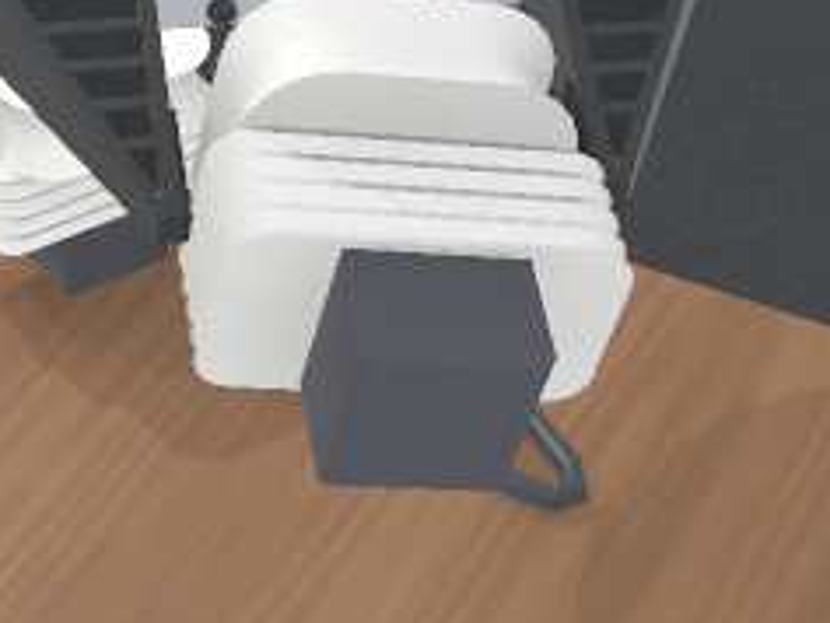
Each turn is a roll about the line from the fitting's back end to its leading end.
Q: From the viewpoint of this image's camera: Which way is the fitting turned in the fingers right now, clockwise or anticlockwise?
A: Clockwise
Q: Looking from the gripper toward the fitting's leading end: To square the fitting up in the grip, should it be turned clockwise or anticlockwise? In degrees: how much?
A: 11 degrees clockwise
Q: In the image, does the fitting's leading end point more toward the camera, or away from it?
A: Toward
